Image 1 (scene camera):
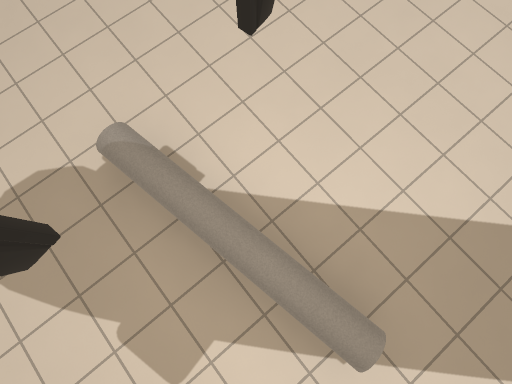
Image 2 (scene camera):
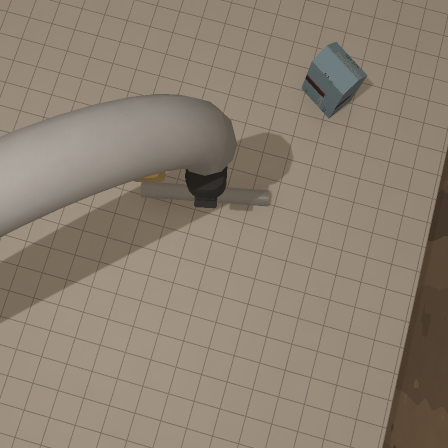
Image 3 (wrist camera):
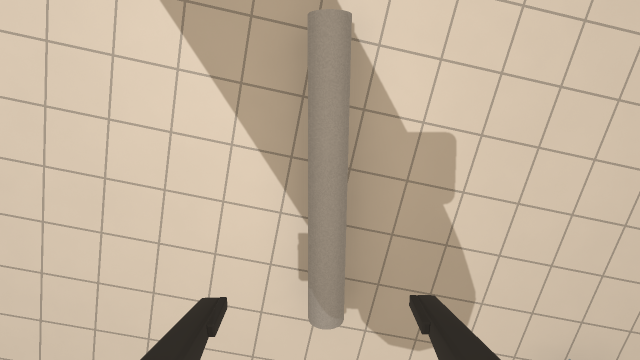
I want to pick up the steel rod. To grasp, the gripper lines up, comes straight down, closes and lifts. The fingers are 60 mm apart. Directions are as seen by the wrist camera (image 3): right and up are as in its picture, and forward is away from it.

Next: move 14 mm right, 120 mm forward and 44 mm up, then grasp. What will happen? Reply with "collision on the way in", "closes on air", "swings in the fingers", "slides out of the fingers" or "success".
success
